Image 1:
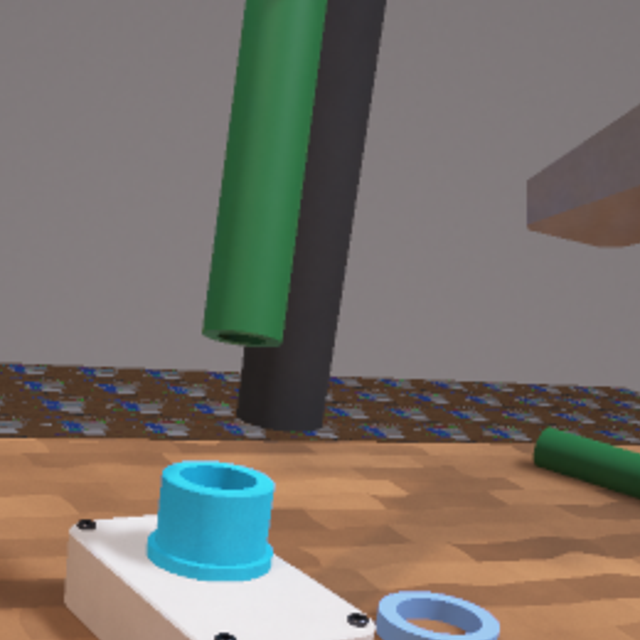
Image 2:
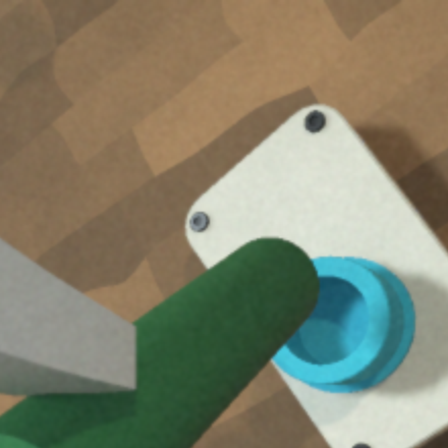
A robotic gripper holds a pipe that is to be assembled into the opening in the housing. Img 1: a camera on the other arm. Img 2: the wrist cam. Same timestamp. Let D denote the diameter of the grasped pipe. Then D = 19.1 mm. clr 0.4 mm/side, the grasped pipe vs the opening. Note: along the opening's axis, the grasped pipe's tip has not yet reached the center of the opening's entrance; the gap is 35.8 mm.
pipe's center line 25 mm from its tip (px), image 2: (228, 323)
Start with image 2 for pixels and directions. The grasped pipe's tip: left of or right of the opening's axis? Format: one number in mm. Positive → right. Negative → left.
-1.8
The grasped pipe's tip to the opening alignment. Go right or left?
right
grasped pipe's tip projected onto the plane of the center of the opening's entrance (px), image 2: (315, 302)
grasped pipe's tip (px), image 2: (269, 287)
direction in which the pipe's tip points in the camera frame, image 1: [-0.13, 0.99, 0.01]
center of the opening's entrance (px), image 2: (323, 320)
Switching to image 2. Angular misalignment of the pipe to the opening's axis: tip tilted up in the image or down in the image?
up
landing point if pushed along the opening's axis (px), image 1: (224, 482)
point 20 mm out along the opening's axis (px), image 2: (299, 314)
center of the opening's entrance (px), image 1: (218, 477)
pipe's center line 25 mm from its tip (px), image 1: (255, 233)
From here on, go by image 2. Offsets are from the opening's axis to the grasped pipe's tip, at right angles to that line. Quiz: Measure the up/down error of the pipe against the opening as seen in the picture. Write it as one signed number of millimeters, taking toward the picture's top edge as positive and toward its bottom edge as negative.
+4.1 mm
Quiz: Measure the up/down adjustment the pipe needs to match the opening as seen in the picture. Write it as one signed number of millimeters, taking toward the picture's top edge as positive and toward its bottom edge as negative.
-4.1 mm
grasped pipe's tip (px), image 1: (241, 338)
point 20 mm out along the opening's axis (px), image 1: (228, 399)
